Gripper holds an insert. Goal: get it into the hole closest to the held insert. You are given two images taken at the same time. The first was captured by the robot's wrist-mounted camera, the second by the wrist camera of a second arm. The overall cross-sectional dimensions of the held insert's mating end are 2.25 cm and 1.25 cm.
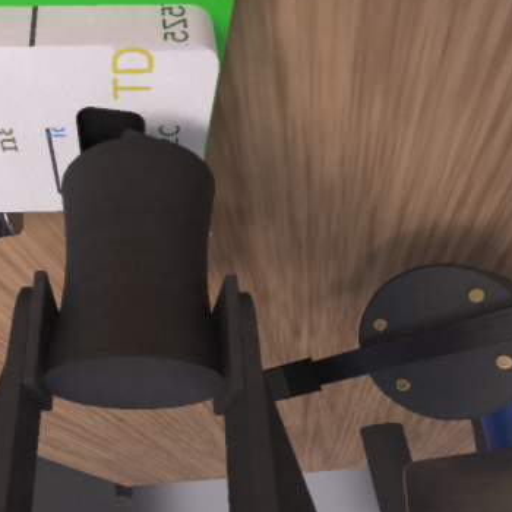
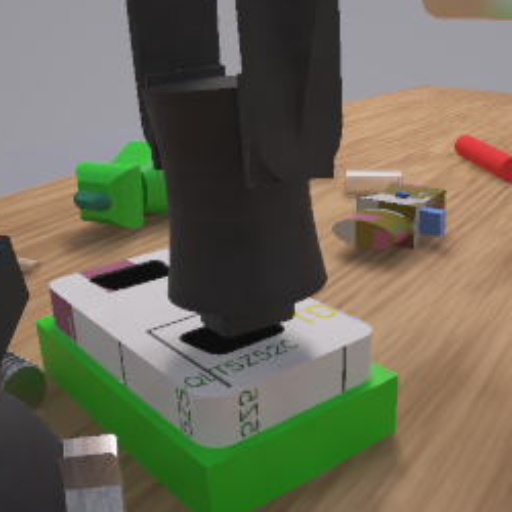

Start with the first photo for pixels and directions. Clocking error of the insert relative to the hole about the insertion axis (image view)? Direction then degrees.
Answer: CW 12 deg
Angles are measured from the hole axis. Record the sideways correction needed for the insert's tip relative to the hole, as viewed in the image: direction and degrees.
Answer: Left, 3°
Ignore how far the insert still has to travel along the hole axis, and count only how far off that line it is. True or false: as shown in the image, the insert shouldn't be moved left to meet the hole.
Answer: False
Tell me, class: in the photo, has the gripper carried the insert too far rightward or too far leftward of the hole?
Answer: It has carried it too far rightward.
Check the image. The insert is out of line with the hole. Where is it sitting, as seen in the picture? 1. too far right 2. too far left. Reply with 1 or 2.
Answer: 1
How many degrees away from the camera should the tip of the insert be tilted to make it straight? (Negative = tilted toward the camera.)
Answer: 2°
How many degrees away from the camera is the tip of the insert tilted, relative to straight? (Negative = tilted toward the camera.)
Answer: -2°
